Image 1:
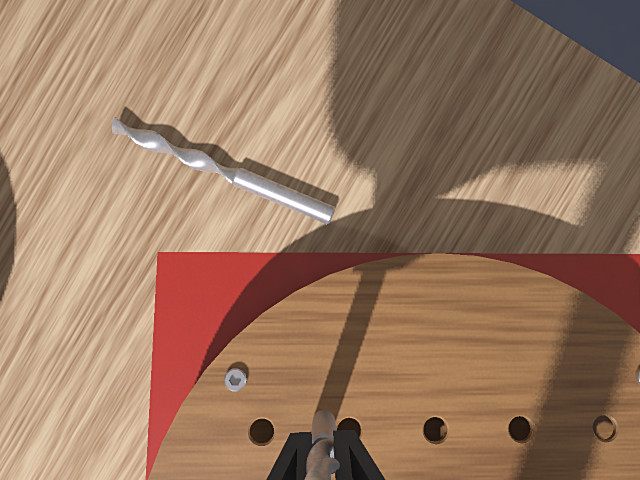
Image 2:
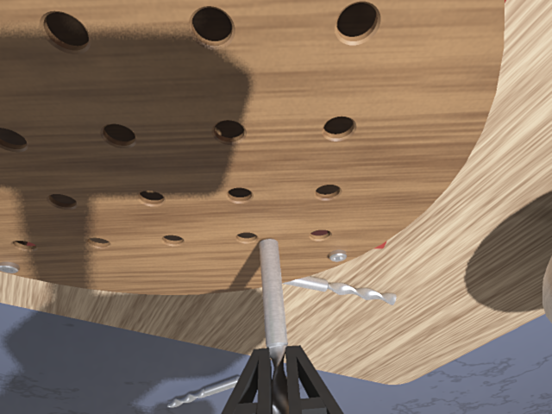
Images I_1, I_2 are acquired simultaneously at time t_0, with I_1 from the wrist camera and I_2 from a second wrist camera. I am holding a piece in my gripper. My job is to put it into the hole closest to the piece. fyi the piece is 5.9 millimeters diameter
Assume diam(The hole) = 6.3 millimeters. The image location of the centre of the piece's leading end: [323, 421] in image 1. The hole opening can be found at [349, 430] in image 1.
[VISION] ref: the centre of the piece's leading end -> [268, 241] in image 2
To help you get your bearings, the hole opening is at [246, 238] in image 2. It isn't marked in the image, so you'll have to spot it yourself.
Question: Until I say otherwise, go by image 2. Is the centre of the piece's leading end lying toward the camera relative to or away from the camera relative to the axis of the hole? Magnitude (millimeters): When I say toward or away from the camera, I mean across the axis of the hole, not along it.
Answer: Away, 2.1 mm
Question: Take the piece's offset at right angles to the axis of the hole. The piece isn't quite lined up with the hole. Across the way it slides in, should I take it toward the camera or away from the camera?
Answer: toward
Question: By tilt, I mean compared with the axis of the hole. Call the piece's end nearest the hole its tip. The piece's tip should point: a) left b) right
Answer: b
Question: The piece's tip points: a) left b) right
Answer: a
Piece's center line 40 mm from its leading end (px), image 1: [323, 460]
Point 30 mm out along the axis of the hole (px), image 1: [363, 460]
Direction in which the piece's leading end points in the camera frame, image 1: [0.01, 0.17, 0.99]
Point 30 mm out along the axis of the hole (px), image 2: [245, 339]
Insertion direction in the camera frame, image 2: [-0.03, -0.84, 0.55]
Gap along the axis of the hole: 0.3 mm
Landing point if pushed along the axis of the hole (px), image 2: [268, 241]
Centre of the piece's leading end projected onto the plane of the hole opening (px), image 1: [323, 421]
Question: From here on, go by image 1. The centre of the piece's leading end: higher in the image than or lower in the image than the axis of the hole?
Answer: Higher
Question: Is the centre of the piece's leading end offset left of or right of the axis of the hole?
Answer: Left
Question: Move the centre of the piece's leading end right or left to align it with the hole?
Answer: Right
